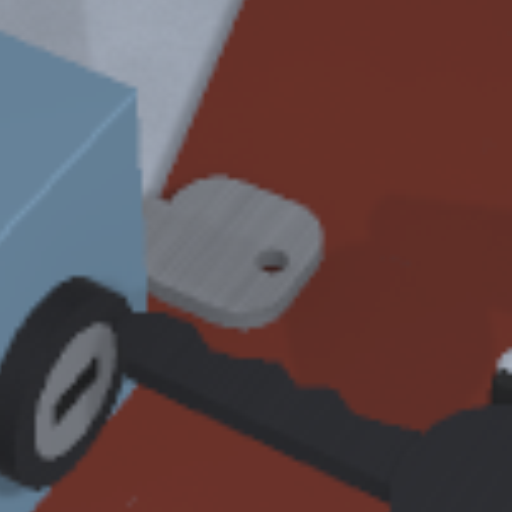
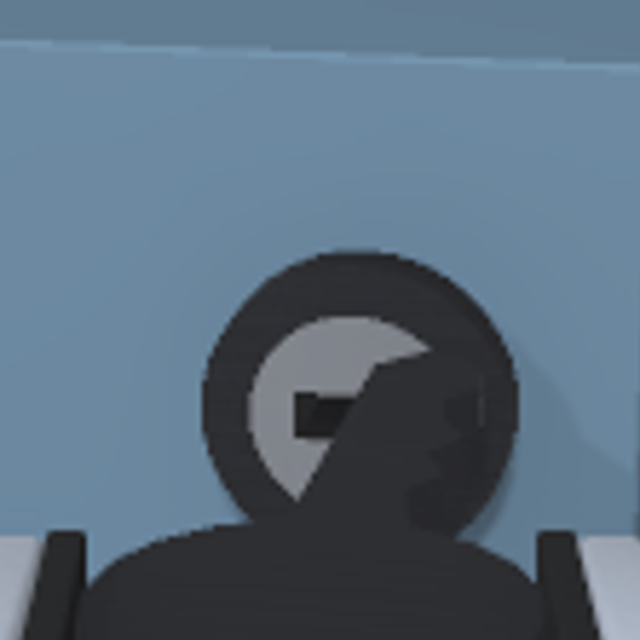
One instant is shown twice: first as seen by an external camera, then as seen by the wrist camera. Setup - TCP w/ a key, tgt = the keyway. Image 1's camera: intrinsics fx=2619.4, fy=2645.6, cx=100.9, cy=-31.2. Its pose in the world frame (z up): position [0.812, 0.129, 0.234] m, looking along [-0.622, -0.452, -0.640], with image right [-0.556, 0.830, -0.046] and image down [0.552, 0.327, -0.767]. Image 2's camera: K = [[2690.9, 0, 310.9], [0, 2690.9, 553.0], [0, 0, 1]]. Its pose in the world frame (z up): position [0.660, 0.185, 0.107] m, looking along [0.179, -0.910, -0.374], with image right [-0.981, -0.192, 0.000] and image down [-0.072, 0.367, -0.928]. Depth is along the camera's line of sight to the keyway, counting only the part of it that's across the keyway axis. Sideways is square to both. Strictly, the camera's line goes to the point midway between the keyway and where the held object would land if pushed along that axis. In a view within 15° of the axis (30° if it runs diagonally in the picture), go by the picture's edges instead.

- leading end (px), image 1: (120, 330)
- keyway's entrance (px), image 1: (75, 390)
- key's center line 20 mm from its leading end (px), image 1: (311, 420)
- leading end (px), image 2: (440, 374)
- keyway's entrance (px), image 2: (354, 419)
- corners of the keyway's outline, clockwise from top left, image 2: (295, 391), (414, 399), (414, 446), (295, 438)
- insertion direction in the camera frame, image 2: [0.19, -0.37, 0.91]
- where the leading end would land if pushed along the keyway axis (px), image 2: (444, 366)
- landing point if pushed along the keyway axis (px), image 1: (106, 324)
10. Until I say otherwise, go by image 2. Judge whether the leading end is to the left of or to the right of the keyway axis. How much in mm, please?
3.3 mm right
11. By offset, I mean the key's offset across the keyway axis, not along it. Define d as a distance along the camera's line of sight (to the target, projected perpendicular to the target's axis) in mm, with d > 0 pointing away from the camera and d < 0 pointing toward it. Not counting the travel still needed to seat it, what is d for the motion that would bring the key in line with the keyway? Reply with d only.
5.7
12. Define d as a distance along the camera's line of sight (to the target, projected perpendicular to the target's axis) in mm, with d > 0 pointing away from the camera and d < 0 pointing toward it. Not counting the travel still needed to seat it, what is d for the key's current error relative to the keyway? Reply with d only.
-5.7
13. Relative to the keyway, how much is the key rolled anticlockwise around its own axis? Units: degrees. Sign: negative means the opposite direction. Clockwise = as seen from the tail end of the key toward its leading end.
0.0
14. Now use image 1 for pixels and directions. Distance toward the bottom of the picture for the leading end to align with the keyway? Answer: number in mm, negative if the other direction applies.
6.6
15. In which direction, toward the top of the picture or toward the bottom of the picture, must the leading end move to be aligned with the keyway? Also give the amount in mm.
6.6 mm down
